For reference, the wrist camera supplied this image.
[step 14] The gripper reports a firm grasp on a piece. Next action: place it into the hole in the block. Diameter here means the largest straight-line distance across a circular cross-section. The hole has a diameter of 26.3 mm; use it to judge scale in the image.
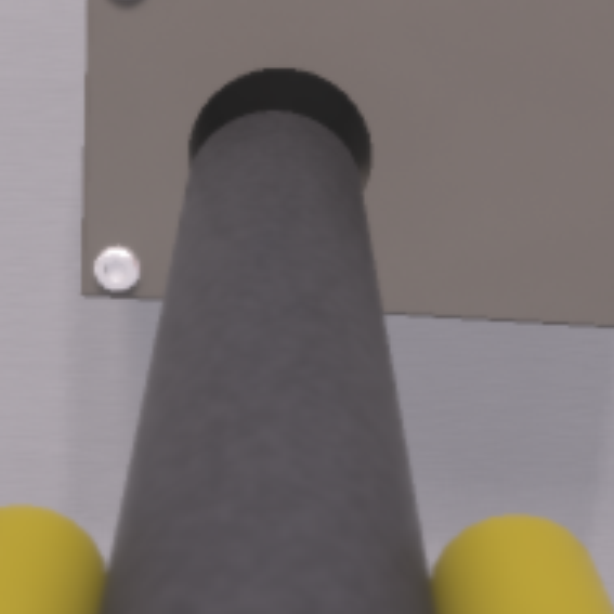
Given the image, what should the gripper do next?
It's lined up and straight, so guide it straight in.

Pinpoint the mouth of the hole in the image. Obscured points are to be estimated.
(280, 157)

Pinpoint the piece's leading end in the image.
(273, 195)

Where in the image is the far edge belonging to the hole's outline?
(279, 243)

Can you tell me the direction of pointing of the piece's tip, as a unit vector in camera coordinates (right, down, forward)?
[0.01, -0.31, 0.95]

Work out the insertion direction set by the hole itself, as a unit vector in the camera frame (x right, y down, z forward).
[0.01, -0.31, 0.95]

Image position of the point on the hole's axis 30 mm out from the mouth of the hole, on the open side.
(280, 232)

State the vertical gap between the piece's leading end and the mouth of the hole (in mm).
17 mm

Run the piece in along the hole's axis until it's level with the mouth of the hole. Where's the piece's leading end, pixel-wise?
(274, 155)
